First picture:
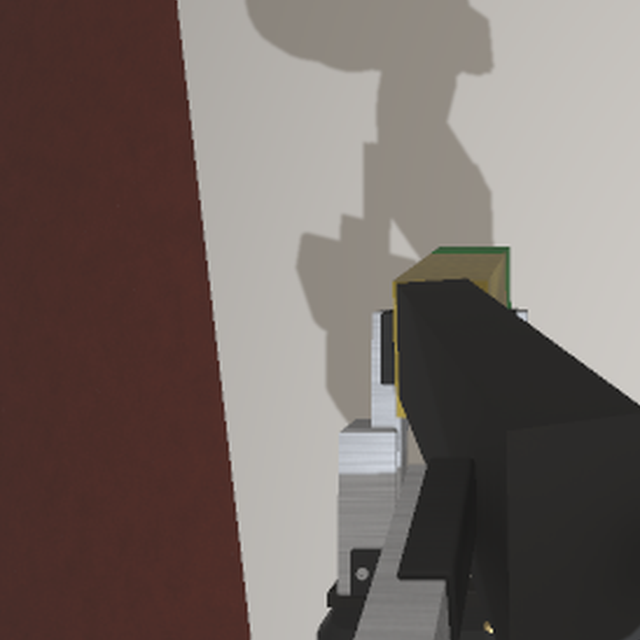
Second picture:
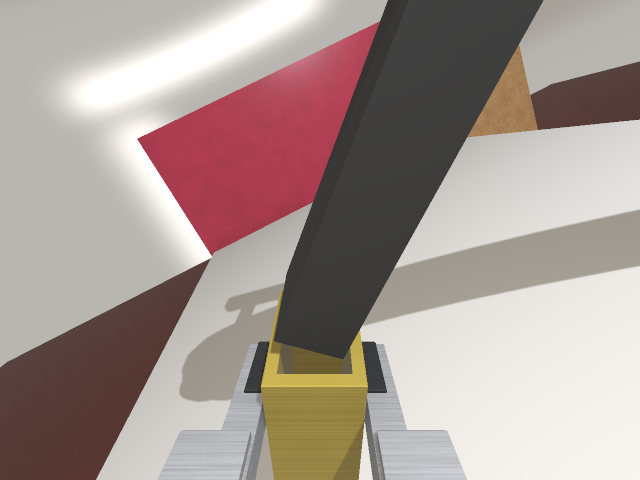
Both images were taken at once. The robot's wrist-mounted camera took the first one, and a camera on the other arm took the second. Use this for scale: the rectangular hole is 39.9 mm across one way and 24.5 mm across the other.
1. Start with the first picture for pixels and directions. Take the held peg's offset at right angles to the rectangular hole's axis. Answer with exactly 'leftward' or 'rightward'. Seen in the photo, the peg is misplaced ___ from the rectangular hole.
leftward

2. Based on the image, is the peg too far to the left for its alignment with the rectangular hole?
Yes

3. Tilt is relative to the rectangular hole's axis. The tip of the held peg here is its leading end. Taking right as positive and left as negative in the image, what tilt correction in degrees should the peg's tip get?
20°

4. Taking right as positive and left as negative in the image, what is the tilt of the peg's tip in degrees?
-20°

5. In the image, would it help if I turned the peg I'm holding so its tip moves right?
Yes

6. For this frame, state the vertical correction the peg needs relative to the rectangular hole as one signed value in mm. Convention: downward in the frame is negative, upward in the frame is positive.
-5.5 mm
